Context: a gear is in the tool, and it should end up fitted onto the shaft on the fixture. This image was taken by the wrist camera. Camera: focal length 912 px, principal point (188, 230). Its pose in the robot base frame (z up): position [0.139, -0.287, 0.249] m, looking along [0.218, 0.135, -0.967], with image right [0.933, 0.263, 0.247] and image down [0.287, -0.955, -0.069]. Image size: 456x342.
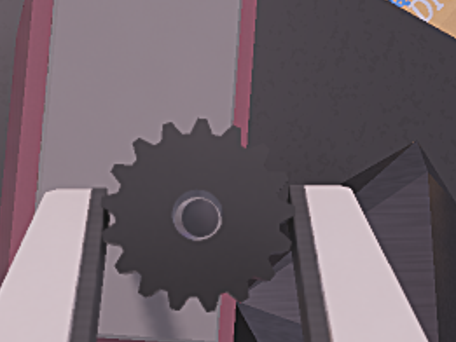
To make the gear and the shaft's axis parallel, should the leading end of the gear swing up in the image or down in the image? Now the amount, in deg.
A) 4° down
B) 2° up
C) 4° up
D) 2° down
C

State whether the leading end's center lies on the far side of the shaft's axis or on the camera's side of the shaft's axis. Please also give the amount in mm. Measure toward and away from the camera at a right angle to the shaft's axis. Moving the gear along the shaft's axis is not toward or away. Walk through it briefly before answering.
Leading end at (197, 220), shaft at (200, 218)
Gap along the axis ≈ 9.6 mm
Pushed straight on, it lands at (180, 225)
Its miss has a component of 21.4 px towards the camera
Scale that way ≈ 6.71 px/mm
Offset = 21.4 / 6.71 = 3.2 mm
So: Camera's side, 3.2 mm

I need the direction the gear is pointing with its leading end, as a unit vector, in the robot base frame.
[0.25, 0.07, -0.97]

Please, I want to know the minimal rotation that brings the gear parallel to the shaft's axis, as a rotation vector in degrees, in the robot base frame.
[-4, 14, 0]

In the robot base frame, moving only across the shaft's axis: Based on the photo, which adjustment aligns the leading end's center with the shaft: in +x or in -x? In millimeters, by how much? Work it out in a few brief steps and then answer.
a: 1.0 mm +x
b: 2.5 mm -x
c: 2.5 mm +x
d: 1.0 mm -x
Move down in the image ≈ -0.2 mm, along [0.55, -0.83, 0.00]
Move away from the camera ≈ 3.2 mm, along [0.83, 0.55, 0.00]
x: -0.2 × 0.55 + 3.2 × 0.83 = 2.5 mm
So: c

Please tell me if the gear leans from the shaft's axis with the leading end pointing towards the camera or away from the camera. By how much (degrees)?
Away, 14°

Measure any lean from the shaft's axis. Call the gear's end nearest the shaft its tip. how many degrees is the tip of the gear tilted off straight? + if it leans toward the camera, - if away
-14°

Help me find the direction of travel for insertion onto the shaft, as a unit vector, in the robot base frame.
[0.00, 0.00, -1.00]
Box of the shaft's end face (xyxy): [181, 198, 218, 237]
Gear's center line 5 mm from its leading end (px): (197, 217)
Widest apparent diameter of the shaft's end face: 39 px
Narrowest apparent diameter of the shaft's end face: 37 px
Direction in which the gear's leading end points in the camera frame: [0.01, 0.07, 1.00]
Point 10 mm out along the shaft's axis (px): (219, 211)
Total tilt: 15°
